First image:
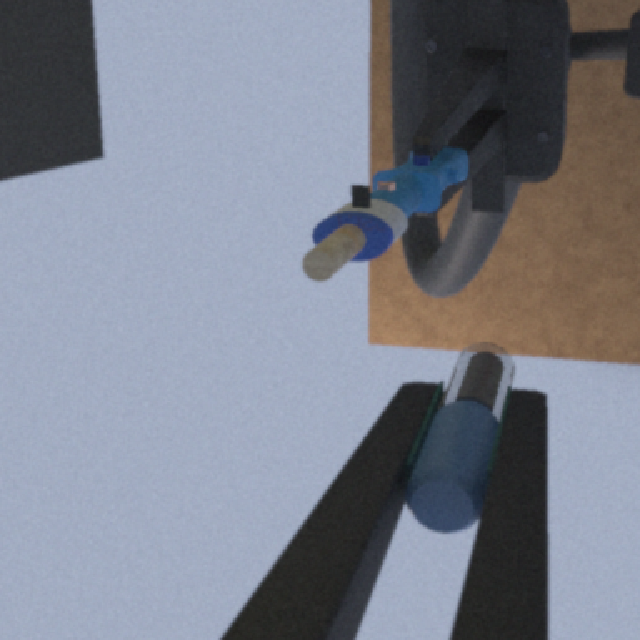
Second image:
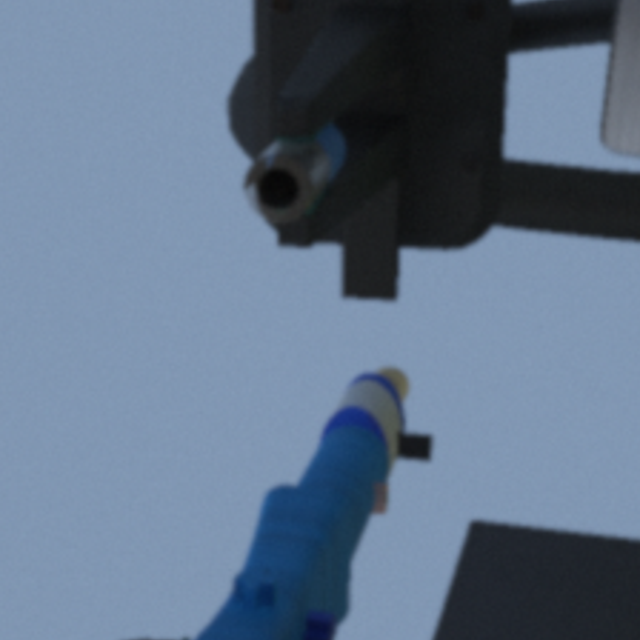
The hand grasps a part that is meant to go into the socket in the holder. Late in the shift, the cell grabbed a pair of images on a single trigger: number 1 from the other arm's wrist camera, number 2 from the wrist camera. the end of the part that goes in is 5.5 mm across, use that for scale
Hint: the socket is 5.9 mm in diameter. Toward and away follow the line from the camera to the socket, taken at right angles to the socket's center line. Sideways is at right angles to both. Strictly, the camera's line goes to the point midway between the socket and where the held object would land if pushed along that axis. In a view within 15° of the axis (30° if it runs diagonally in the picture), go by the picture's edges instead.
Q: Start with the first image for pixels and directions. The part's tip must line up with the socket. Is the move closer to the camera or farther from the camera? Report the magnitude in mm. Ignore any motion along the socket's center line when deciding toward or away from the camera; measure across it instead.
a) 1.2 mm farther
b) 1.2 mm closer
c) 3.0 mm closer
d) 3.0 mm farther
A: a

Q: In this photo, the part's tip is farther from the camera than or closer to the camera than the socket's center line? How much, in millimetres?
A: 1.2 mm closer

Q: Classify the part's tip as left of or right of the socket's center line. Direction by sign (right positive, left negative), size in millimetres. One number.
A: -31.7

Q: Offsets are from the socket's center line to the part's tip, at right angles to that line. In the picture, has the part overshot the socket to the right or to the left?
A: It has overshot to the left.

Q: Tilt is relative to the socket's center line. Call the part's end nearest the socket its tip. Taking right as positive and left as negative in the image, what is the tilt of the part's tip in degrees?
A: -2°

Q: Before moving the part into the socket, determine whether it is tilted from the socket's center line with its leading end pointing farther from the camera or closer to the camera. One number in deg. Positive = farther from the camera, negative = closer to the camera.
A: -3
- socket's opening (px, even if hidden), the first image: (486, 367)
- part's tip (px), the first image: (318, 266)
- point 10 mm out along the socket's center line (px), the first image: (495, 335)
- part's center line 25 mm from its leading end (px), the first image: (371, 221)
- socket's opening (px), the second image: (277, 189)
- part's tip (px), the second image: (390, 384)
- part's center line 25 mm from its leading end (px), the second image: (353, 459)
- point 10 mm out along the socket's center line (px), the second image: (262, 206)
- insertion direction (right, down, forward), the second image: [0.11, -0.28, 0.95]
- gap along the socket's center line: 0.3 mm
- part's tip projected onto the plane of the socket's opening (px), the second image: (391, 383)
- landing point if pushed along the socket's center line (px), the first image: (317, 267)

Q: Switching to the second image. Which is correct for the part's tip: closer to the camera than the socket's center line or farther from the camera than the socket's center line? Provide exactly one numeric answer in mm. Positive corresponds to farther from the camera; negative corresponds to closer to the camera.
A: +17.8

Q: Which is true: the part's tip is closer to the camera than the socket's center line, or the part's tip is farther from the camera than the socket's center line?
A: farther
